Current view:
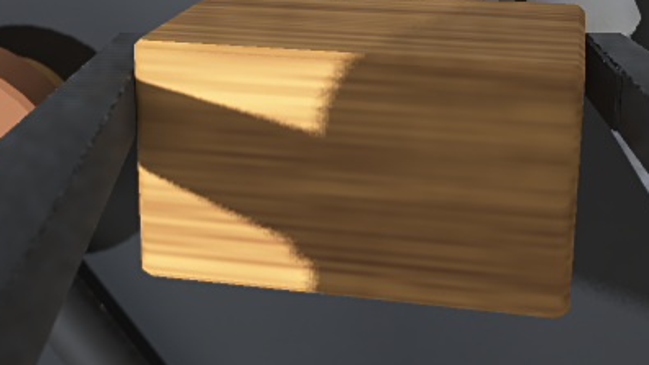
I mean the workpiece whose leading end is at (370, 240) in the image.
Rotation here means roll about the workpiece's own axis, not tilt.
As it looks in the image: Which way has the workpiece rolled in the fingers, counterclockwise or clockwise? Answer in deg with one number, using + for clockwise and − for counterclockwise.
13

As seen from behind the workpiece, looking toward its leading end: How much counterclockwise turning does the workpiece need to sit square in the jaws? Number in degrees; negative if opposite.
13

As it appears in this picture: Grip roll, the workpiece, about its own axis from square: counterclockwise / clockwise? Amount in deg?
13 degrees clockwise
